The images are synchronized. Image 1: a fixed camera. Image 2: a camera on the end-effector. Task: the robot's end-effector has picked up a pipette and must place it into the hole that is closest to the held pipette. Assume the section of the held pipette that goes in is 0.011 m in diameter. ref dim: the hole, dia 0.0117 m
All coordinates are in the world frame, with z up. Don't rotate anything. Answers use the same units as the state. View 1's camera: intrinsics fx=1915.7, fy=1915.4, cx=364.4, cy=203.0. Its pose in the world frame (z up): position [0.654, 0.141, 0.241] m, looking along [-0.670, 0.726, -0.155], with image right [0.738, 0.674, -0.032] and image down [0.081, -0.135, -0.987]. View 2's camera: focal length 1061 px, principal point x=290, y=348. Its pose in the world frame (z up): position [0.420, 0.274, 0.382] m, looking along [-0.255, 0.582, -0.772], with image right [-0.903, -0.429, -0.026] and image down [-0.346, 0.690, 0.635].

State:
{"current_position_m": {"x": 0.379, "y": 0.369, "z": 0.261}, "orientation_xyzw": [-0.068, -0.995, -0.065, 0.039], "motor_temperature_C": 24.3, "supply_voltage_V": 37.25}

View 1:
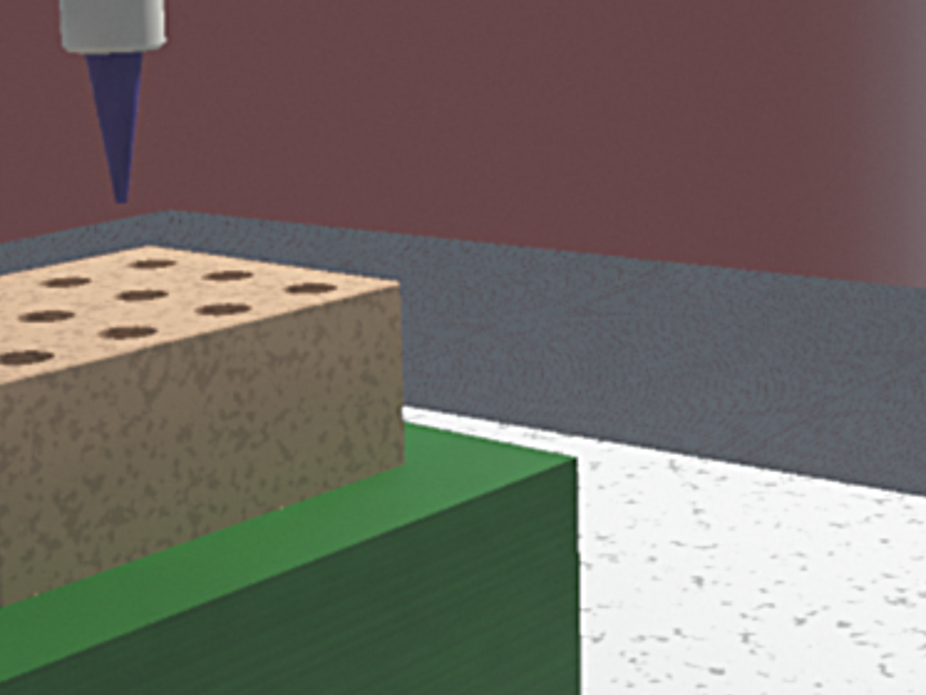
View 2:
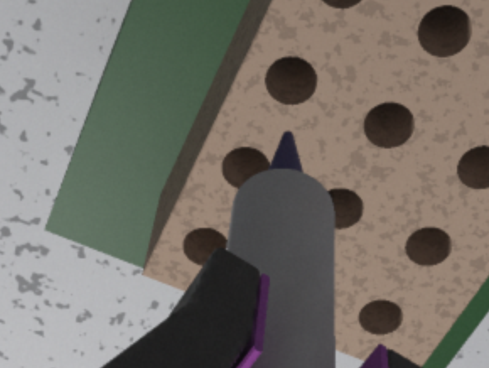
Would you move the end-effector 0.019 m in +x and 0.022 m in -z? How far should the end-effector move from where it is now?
{"x": 0.019, "y": 0.000, "z": -0.022}
